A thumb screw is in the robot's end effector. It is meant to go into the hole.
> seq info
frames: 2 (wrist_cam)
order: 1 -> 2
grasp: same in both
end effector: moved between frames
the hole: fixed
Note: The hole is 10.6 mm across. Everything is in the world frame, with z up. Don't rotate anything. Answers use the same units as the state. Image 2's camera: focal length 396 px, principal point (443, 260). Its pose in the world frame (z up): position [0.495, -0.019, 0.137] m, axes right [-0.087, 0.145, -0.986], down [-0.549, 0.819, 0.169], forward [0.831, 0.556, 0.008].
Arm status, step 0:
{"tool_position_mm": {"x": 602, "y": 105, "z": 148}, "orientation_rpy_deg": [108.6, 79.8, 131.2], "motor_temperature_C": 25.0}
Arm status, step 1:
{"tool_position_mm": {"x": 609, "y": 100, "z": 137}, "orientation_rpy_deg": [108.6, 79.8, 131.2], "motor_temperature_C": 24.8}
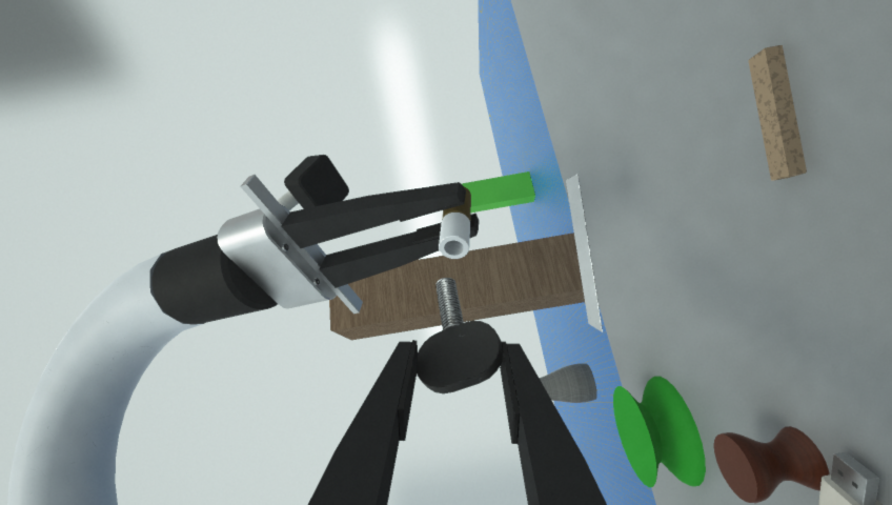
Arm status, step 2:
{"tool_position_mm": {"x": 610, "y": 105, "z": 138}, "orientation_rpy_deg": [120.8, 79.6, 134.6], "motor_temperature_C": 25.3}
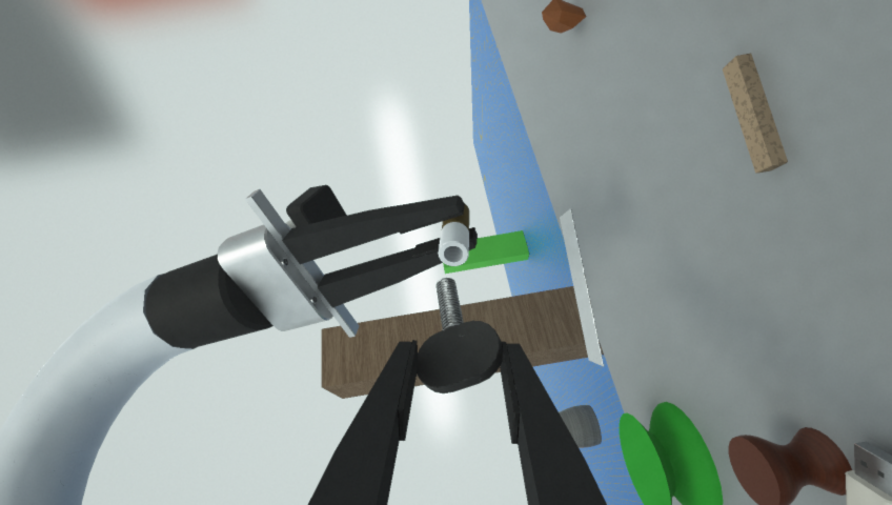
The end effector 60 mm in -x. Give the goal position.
{"x": 550, "y": 105, "z": 138}
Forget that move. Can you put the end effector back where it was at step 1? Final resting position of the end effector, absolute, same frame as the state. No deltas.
{"x": 609, "y": 100, "z": 137}
